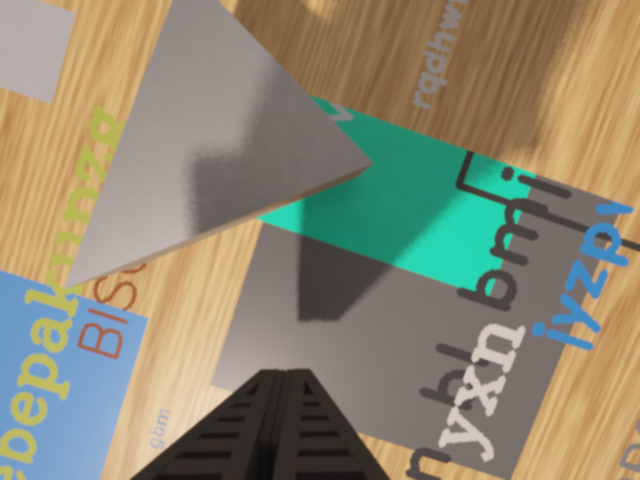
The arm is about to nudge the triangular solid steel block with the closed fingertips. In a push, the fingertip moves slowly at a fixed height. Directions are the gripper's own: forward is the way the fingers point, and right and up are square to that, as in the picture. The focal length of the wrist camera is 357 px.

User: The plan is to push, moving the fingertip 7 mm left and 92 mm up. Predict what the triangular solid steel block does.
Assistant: It slides, and turns counterclockwise by about 35° (seen from above).

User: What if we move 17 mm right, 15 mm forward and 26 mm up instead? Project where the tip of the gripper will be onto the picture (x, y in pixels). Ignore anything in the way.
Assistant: [342, 290]

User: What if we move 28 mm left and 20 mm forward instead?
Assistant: [207, 363]
